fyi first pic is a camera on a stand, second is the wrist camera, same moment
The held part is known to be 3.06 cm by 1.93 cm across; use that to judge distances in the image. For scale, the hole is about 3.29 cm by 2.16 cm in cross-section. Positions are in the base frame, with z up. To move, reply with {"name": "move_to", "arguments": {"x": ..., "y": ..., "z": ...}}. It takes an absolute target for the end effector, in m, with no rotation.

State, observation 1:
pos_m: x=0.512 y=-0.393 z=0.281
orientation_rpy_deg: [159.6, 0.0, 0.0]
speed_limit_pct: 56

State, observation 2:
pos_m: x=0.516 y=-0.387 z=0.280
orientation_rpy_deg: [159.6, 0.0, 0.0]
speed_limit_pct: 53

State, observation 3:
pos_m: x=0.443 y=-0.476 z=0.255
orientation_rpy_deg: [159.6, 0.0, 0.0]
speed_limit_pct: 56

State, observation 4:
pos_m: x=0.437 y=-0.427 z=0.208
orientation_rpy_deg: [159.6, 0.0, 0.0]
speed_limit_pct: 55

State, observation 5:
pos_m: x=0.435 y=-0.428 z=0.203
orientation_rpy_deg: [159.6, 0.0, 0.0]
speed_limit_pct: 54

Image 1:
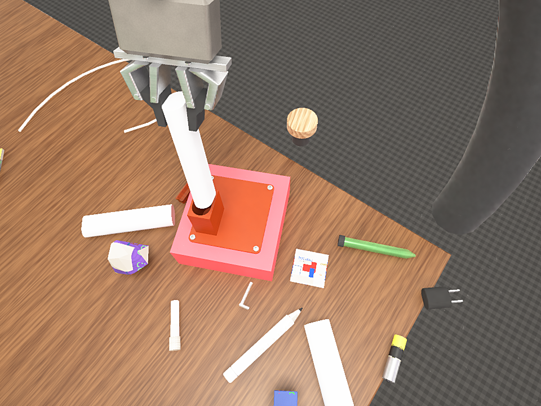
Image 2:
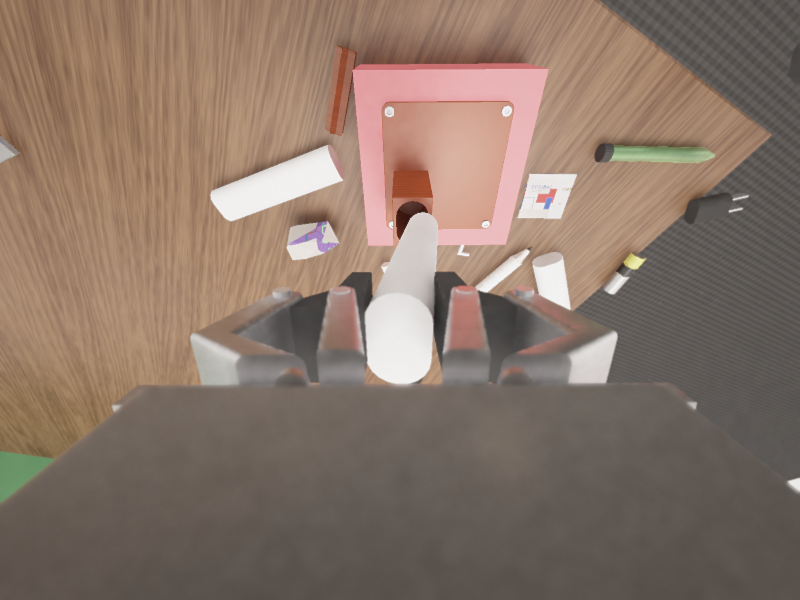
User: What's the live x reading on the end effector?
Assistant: 0.435
